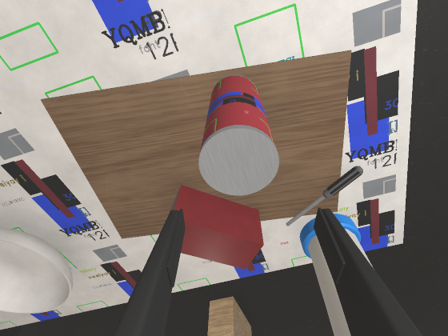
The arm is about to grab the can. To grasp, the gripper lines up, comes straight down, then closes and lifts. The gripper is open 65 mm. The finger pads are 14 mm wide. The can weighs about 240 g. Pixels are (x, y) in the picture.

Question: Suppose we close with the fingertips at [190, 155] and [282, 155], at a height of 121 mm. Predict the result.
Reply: It's held firmly, and lifts cleanly.
